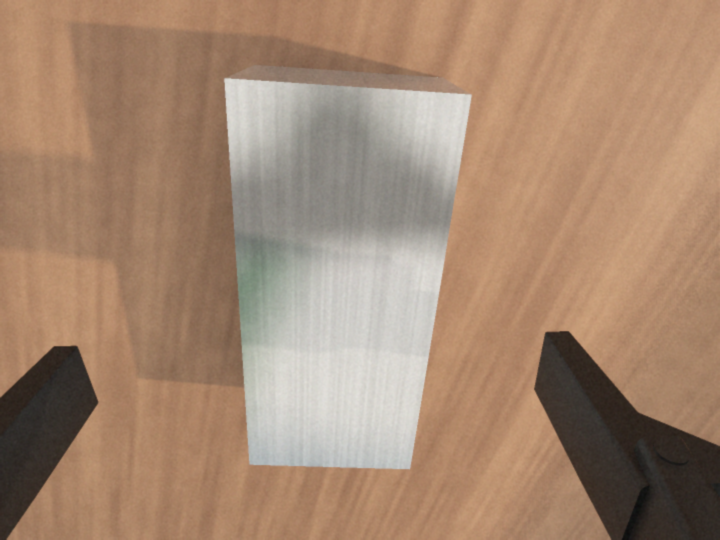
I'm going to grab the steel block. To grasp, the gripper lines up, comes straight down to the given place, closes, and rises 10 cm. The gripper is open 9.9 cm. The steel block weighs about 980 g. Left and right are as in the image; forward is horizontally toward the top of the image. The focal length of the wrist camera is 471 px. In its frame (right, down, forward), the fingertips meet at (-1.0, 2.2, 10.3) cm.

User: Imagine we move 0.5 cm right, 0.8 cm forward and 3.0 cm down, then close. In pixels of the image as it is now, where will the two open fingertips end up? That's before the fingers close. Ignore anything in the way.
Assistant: (154, 277) and (524, 266)

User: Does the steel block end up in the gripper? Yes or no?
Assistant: Yes
